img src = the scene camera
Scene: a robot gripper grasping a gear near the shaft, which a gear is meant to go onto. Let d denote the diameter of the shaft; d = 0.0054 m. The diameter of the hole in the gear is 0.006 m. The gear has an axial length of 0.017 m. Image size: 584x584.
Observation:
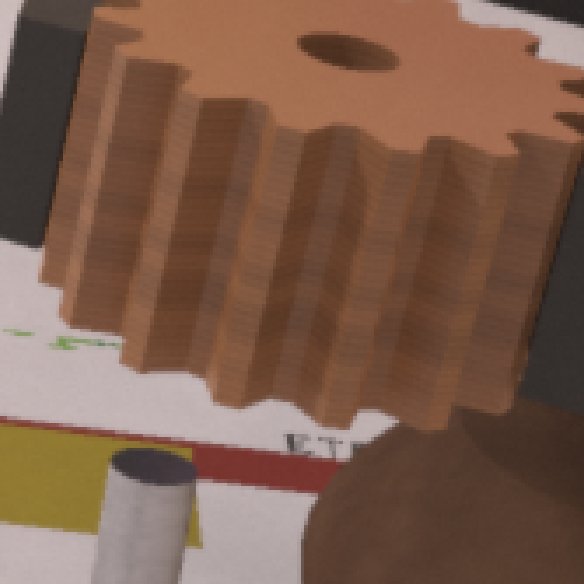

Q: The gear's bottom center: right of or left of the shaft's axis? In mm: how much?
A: right, 6.0 mm
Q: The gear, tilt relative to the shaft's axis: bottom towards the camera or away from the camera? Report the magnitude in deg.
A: away, 1°
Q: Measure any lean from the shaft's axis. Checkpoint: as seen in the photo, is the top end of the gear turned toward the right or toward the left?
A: right
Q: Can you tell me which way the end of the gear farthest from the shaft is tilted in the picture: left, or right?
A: Right
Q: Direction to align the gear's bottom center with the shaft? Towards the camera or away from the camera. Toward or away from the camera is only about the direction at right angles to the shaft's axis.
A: away
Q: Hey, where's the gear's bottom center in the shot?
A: [284, 316]
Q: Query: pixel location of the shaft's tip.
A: [154, 466]
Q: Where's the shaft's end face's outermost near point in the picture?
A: [150, 484]
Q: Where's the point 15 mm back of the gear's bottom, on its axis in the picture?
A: [341, 82]
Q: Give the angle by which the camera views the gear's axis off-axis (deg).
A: 67°
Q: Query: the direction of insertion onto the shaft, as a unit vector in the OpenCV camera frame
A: [-0.09, 0.91, 0.41]
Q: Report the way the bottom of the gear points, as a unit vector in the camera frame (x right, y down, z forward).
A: [-0.13, 0.89, 0.43]
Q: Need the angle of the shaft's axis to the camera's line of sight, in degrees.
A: 65°
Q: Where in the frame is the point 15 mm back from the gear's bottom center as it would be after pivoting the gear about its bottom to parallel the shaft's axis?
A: [328, 78]
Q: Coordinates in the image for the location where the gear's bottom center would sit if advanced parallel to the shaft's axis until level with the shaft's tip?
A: [251, 492]
